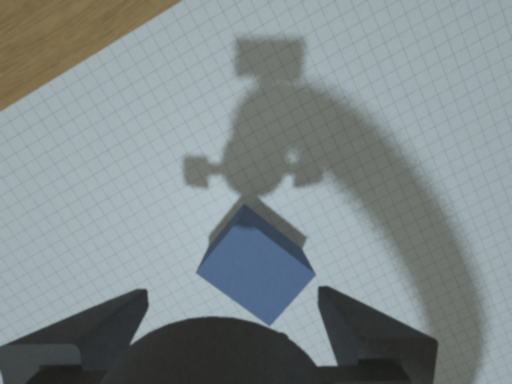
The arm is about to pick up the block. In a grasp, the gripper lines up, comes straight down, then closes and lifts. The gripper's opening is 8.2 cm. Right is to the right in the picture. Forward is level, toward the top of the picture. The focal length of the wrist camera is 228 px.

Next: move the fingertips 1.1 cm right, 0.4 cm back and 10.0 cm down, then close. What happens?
It slips out as the fingers close.

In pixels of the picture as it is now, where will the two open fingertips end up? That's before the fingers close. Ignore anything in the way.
[209, 235] and [298, 234]

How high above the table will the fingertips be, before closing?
3.8 cm

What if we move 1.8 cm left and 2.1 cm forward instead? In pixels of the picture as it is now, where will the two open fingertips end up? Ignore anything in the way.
[106, 257] and [281, 255]

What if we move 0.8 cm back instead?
[149, 313] and [316, 310]

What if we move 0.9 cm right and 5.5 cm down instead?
[194, 251] and [307, 249]

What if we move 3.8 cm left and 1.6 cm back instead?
[73, 328] and [240, 325]

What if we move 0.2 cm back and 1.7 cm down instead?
[162, 282] and [308, 280]

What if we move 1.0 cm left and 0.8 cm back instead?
[128, 314] and [296, 311]

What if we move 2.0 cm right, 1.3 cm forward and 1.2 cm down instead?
[195, 261] and [349, 259]
